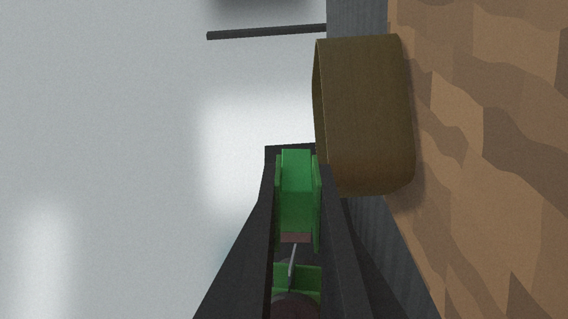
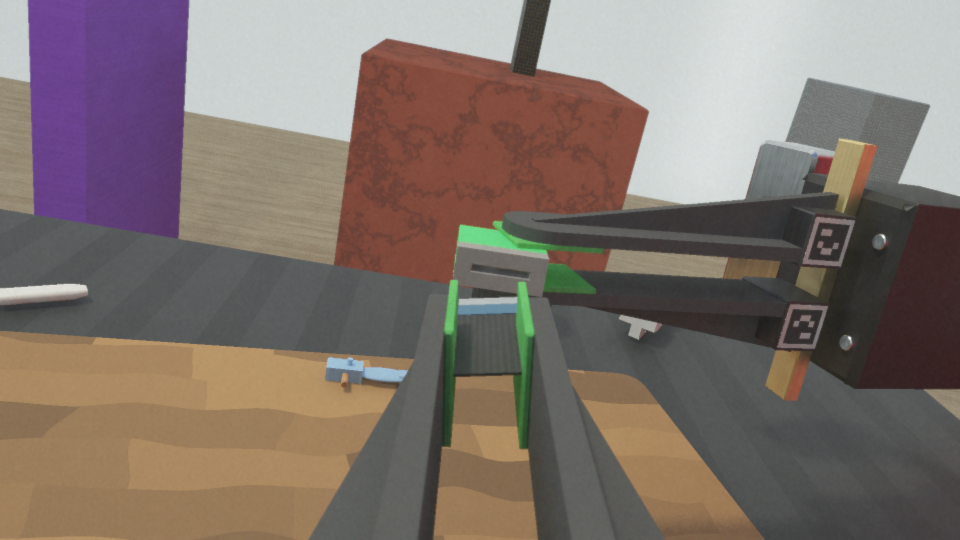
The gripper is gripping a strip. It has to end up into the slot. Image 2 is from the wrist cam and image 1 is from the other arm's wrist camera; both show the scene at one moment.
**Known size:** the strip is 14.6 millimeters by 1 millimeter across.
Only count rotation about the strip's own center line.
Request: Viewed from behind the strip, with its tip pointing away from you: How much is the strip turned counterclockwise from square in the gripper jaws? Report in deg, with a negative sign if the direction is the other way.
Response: 4
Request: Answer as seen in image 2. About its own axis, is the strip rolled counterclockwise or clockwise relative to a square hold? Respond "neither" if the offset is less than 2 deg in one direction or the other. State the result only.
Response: Counterclockwise
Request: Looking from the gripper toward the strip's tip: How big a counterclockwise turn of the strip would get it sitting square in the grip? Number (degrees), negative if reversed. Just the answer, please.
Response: -4
